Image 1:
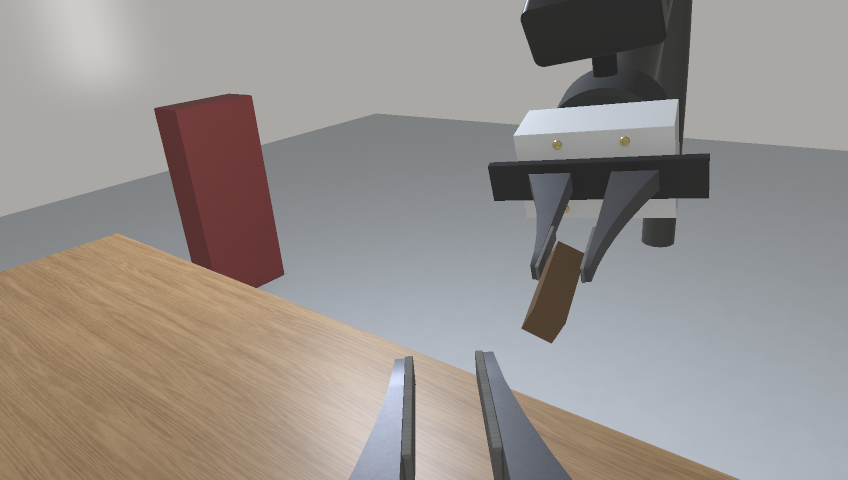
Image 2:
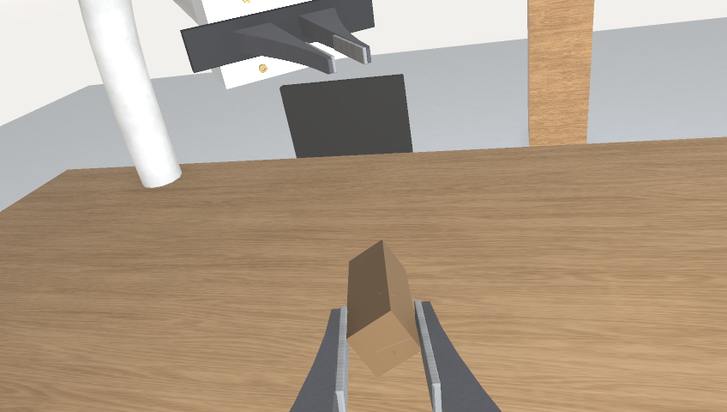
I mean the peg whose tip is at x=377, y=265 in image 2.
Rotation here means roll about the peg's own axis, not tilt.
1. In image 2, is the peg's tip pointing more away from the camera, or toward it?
Away
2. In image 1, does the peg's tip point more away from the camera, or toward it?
Toward
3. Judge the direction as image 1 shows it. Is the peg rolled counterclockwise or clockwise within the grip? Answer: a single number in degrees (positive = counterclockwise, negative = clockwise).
-31
